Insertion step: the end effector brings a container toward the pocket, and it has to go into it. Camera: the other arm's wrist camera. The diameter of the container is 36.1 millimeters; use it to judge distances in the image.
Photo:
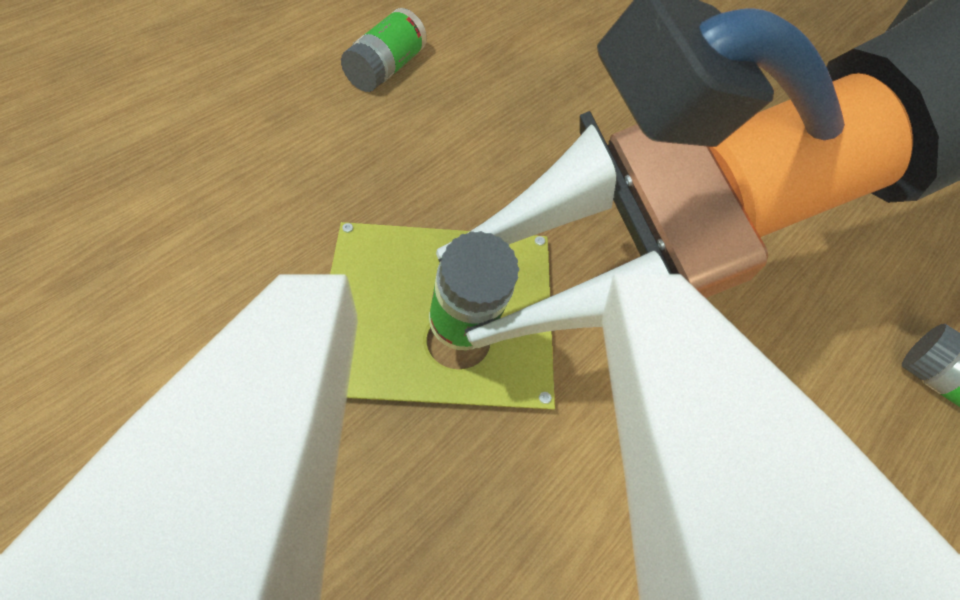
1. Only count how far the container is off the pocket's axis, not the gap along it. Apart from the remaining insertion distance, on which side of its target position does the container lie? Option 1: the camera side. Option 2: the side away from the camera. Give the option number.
1
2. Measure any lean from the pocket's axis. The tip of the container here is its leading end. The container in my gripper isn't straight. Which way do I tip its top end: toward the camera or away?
Away from the camera.
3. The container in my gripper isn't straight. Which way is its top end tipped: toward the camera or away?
Toward the camera.
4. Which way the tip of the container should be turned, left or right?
It should be turned to the right.
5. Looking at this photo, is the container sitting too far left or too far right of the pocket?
It's sitting too far right.
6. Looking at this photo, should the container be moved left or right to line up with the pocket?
It should be moved left.
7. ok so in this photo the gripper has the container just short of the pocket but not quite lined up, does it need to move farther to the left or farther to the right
farther to the left
